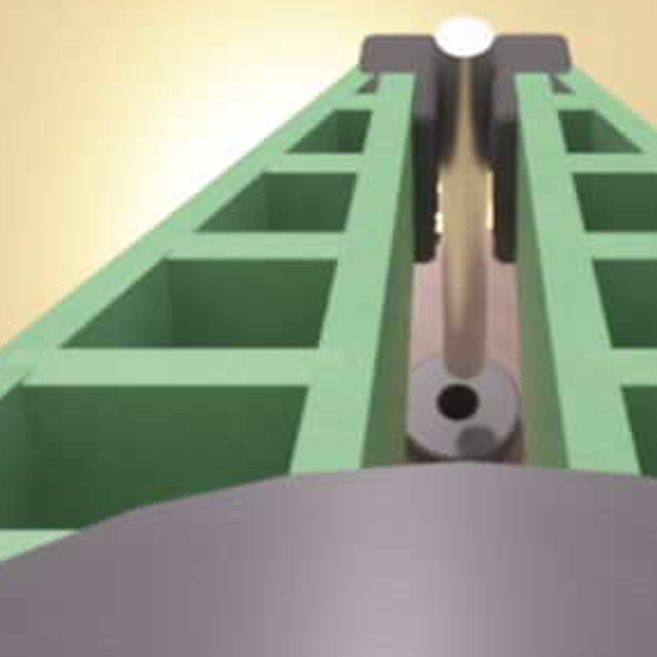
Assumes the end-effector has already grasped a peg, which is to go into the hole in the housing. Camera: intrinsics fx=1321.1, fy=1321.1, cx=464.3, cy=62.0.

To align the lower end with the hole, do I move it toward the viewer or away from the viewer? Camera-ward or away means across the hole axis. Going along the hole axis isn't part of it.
toward
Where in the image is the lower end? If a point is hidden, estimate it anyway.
(464, 361)
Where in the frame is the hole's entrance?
(458, 402)
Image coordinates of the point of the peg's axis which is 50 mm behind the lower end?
(464, 68)
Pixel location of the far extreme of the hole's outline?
(458, 383)
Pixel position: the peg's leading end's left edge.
(443, 361)
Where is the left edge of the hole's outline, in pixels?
(436, 402)
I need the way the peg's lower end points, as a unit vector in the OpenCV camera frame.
[0.00, 0.72, 0.69]
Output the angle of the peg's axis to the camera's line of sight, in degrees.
33°
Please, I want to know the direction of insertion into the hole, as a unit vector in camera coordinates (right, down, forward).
[0.00, 0.72, 0.69]
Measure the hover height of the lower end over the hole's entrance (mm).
7 mm
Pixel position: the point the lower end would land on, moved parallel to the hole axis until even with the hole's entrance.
(464, 394)
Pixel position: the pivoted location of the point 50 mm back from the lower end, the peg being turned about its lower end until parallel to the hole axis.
(464, 68)
